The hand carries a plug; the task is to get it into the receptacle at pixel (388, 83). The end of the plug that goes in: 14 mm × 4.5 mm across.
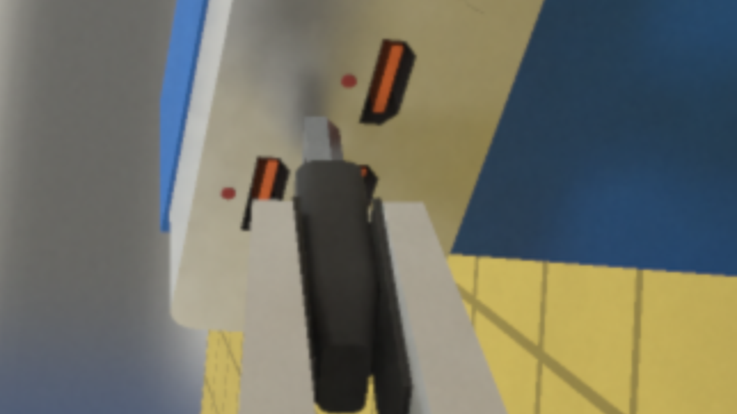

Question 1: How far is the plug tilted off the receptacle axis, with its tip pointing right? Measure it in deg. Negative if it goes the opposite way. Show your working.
Tip at (319, 156)
30 mm back along its center line: (342, 362)
If it were straight, that would be at (353, 365)
The difference has a component of 10.1 px left
At about 9.44 px/mm, that's 10.1 / 9.44 = 1.1 mm
Its back end leans asin(1.1 / 30) = 2° that way, so its tip points right
Answer: +2
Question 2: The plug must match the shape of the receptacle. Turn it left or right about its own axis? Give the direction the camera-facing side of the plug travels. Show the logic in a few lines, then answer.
Across its tip, its midline runs from (302, 156) to (337, 157)
Matched to the receptacle, that would run from (302, 154) to (336, 158)
So it's rolled about 8° left
Answer: Right
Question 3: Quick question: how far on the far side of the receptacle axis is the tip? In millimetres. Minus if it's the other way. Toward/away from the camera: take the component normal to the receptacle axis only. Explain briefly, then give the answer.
Tip at (319, 156), receptacle at (388, 83)
Gap along the axis ≈ 4.0 mm
Pushed straight in, it lands at (315, 134)
Its miss has a component of 36.5 px to the far side
Scale that way ≈ 5.7 px/mm
Offset = 36.5 / 5.7 = 6.4 mm
Answer: +6.4
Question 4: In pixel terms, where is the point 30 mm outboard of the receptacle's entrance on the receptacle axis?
(437, 278)
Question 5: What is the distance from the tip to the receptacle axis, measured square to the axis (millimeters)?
12.3 mm
